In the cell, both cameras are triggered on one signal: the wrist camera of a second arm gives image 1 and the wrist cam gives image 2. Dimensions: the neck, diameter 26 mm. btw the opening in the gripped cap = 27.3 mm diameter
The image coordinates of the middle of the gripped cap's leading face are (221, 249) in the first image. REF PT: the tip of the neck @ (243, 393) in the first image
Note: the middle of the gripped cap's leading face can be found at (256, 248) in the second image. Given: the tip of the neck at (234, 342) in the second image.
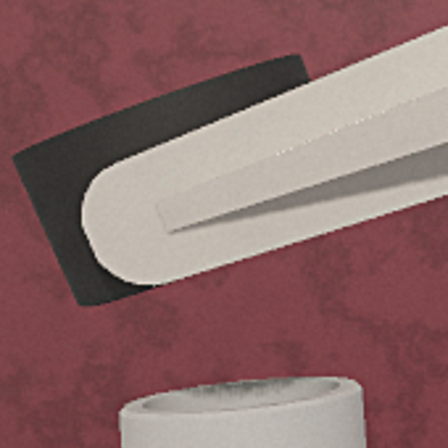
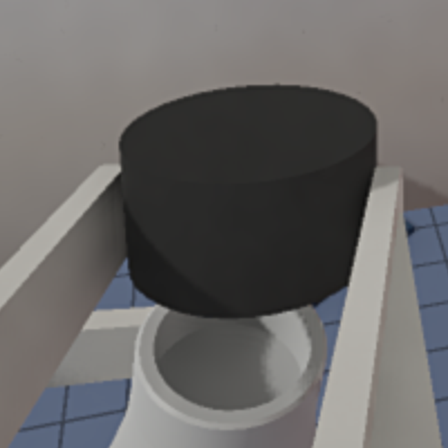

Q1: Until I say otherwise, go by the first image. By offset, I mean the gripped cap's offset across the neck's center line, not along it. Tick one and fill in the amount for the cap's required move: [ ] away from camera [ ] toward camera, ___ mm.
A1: Toward camera, 1.5 mm

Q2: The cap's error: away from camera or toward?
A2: Away from the camera.

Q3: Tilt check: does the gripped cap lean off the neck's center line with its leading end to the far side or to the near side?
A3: far side

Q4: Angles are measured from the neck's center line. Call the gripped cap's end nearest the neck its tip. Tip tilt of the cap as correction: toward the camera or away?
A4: As correction, the tip should be tilted 5° toward the camera.

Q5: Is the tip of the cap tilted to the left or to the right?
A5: The tip is tilted to the right.

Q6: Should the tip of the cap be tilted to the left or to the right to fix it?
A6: The tip should be tilted to the left.
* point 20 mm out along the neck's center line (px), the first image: (229, 213)
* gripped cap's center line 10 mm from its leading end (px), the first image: (186, 165)
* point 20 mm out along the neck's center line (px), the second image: (250, 234)
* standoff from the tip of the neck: 16.2 mm
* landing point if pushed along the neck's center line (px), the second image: (243, 333)
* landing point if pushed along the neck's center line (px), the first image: (232, 393)

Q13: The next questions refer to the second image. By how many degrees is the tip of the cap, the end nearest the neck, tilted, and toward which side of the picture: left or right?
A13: 10° to the right

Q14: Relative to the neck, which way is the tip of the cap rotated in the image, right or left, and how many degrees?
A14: Right, 10 degrees
